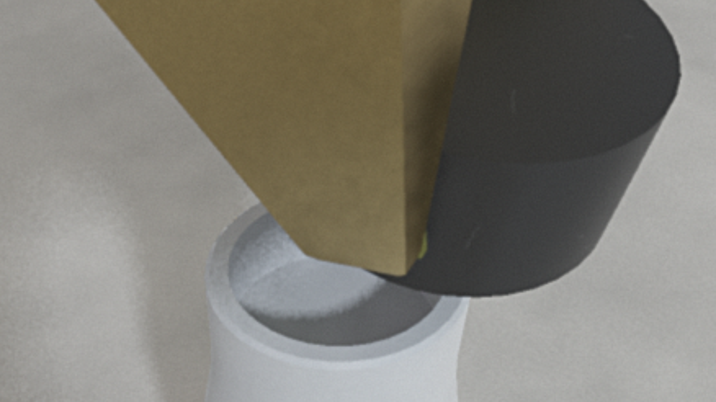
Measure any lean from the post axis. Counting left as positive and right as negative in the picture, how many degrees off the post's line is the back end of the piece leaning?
-6°

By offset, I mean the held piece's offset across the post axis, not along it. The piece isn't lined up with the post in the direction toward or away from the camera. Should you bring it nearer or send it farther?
Nearer

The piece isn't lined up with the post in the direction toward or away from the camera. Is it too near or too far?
Too far

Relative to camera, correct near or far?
Near

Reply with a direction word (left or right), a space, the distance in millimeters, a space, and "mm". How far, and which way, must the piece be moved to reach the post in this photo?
left 11.8 mm

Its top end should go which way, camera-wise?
Away from the camera.

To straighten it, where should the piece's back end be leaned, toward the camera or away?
It should be leaned away from the camera.

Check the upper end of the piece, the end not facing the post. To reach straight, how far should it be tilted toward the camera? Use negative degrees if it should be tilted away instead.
-4°
